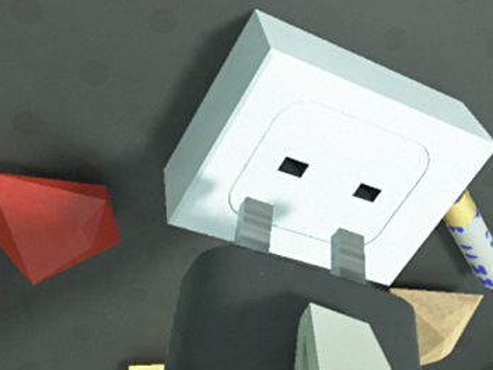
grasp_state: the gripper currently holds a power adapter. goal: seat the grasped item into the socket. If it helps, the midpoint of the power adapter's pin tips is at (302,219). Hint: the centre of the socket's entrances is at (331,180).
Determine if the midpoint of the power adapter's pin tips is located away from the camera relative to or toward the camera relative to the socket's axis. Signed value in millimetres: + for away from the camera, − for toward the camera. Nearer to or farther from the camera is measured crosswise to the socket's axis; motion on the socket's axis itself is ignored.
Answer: -7.3
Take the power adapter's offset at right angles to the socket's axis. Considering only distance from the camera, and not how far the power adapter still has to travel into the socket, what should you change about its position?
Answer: Move it farther from the camera
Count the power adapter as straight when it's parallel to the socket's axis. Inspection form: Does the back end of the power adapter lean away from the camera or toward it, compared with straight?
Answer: The back end leans 7° away from the camera.
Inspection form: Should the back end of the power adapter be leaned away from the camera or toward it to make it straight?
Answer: The back end should be leaned 7° toward the camera.
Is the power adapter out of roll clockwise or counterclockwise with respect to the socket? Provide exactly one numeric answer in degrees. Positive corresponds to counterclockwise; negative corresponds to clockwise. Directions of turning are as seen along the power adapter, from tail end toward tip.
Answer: 6
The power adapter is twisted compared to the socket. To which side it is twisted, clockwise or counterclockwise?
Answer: Counterclockwise
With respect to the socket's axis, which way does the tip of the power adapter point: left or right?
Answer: right
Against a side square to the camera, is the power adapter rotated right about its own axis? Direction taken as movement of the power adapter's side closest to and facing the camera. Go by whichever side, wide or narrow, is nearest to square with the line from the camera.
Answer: yes
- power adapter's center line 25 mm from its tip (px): (297,329)
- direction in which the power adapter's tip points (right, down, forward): [0.05, -0.65, 0.76]
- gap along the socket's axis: 16.6 mm
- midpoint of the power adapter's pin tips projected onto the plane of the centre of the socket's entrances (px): (287,172)
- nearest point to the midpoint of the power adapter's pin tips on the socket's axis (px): (350,226)
